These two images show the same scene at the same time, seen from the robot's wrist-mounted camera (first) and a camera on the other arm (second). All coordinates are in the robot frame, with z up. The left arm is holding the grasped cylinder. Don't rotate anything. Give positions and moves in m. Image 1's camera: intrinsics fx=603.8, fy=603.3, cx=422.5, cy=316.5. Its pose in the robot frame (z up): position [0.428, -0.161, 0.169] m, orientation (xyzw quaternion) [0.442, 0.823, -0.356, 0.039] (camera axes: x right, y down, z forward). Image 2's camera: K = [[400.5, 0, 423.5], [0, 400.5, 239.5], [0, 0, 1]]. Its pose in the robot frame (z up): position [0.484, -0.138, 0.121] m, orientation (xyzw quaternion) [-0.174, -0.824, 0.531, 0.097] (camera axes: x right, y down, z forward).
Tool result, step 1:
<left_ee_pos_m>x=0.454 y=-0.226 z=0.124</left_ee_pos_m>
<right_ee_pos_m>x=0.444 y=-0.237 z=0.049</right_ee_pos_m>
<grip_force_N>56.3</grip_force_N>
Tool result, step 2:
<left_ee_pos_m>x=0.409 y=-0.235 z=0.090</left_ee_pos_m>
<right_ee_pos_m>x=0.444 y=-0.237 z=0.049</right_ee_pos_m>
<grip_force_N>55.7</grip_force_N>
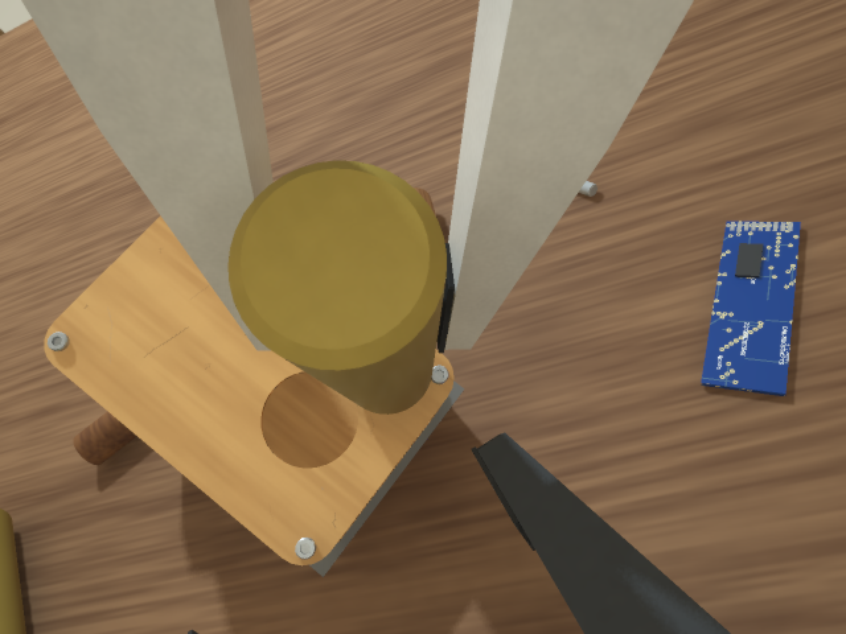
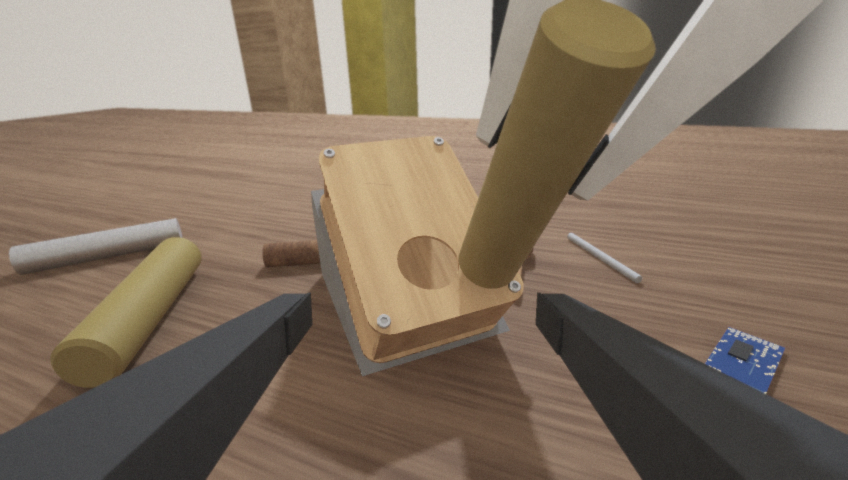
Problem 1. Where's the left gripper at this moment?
x=0.409 y=-0.235 z=0.090
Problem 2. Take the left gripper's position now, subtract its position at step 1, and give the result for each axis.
x=-0.045 y=-0.009 z=-0.034
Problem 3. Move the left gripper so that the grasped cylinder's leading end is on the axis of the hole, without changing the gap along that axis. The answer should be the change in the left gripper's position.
x=0.023 y=-0.007 z=0.004
